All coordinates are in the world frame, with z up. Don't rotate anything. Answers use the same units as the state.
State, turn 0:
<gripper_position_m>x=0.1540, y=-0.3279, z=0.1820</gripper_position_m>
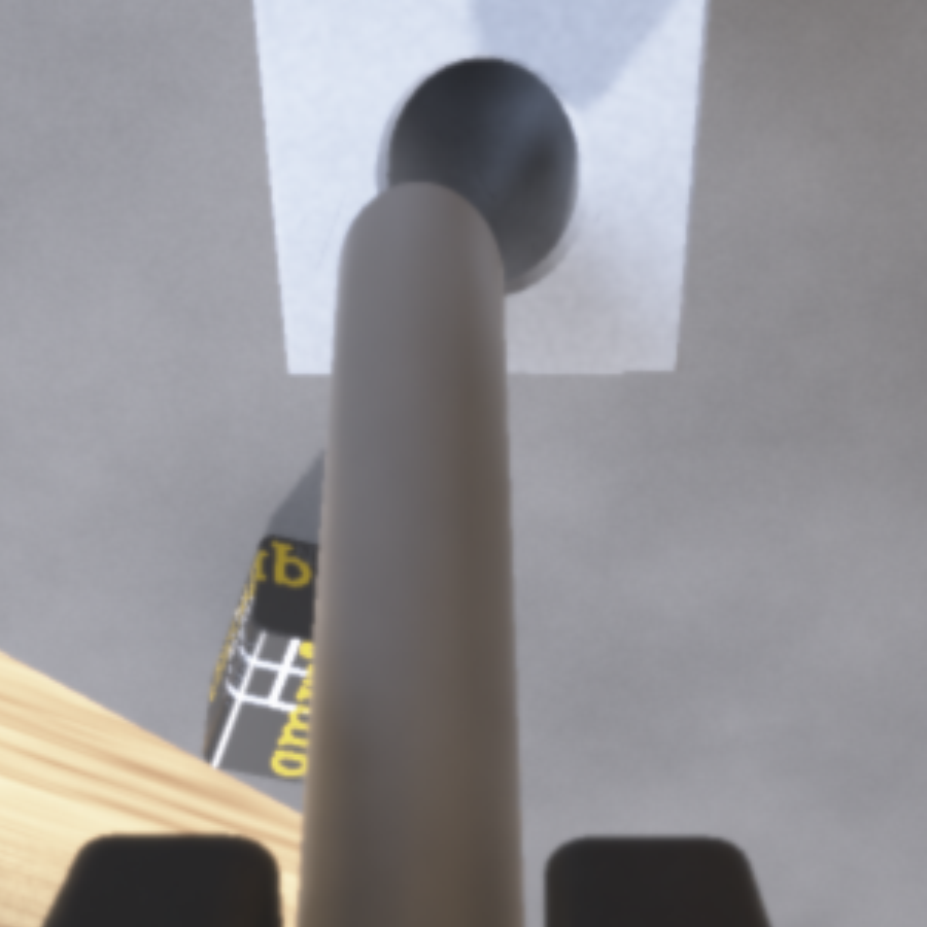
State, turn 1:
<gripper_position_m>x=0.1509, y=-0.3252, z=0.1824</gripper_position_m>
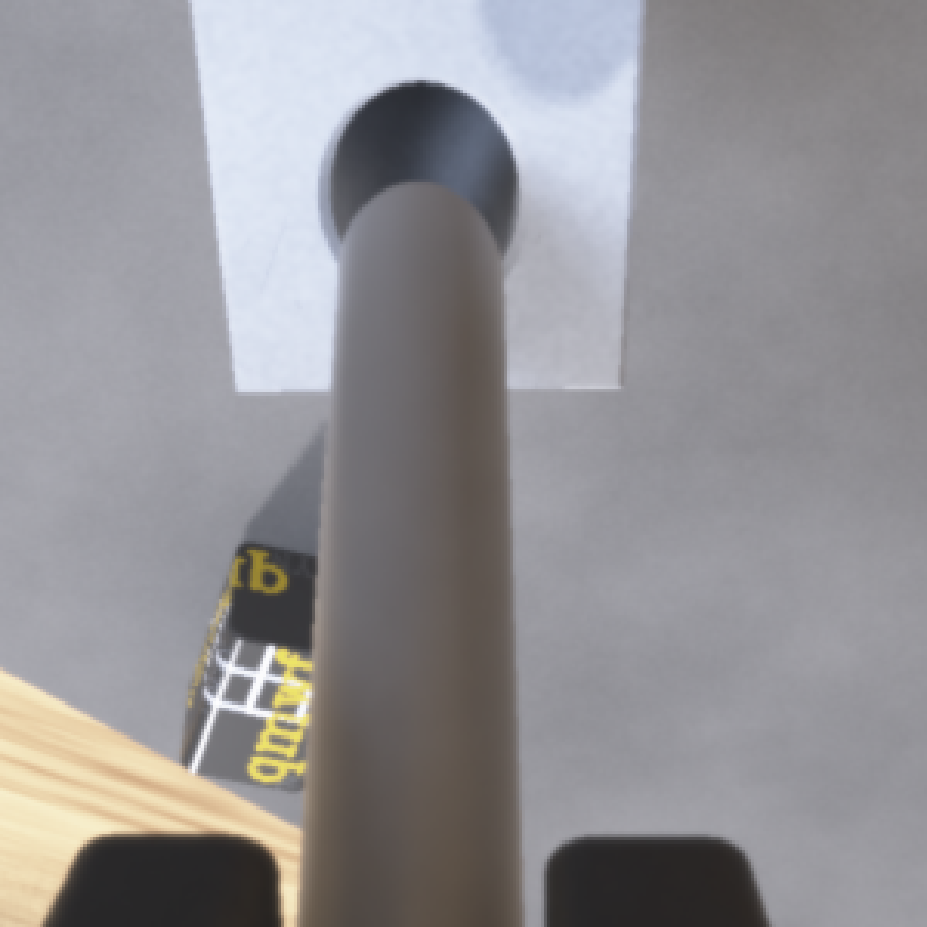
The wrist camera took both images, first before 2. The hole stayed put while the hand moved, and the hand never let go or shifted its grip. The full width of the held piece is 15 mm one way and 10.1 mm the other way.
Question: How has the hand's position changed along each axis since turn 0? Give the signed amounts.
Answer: x=-0.0031, y=0.0027, z=0.0004
